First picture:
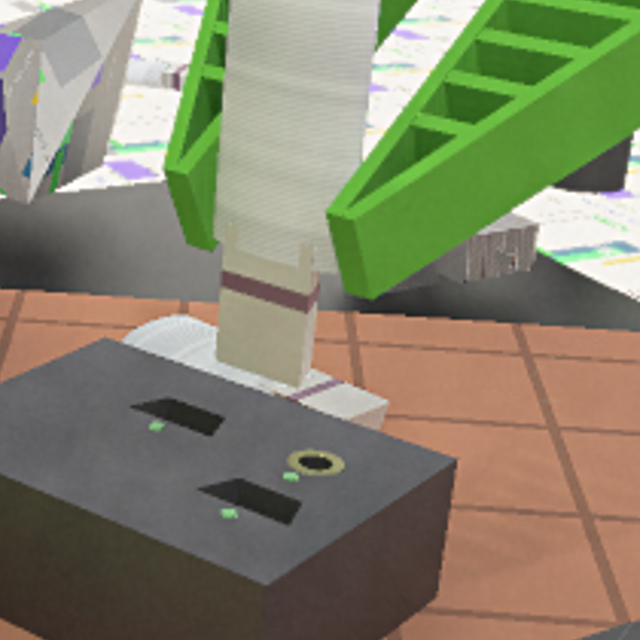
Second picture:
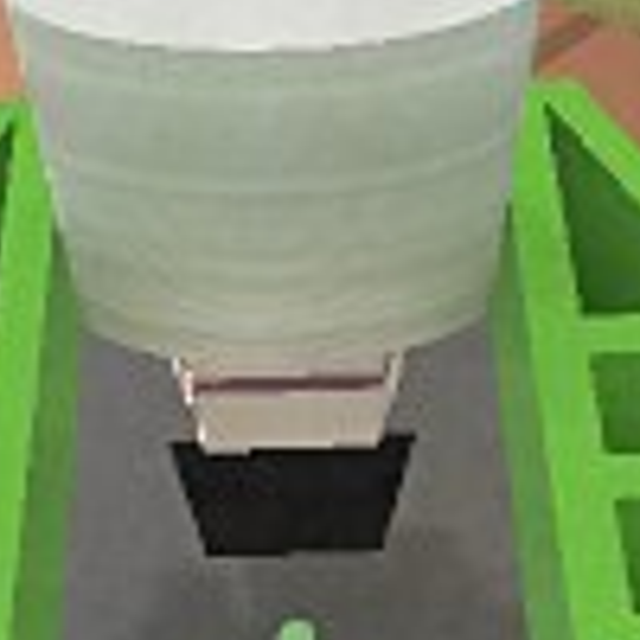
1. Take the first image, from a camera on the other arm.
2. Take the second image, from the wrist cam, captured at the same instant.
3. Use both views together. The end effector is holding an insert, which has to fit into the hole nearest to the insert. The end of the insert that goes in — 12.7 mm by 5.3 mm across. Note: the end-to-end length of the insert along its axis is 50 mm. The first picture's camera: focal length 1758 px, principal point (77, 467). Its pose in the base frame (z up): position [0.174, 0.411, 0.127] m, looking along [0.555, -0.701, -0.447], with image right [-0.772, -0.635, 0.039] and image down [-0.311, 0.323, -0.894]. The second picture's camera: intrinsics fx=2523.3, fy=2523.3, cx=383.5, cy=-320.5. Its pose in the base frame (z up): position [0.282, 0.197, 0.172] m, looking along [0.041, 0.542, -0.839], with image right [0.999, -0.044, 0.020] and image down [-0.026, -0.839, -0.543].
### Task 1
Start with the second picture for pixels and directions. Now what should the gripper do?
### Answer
It's lined up and straight, so guide it straight in.
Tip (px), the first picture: (268, 369)
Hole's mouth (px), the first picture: (256, 498)
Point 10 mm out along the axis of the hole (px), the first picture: (262, 429)
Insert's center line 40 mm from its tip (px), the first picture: (298, 50)
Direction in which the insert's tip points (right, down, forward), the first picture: [-0.04, 0.89, 0.45]
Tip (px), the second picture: (290, 399)
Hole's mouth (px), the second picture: (293, 494)
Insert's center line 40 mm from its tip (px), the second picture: (279, 88)
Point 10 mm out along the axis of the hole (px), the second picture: (291, 445)
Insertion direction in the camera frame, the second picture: [-0.02, 0.54, 0.84]
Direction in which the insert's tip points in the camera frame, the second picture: [-0.02, 0.54, 0.84]
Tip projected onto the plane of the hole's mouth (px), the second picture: (293, 494)
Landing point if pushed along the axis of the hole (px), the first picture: (256, 498)
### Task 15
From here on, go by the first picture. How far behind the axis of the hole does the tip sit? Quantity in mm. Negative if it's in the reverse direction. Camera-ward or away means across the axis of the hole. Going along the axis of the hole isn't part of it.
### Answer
0.0
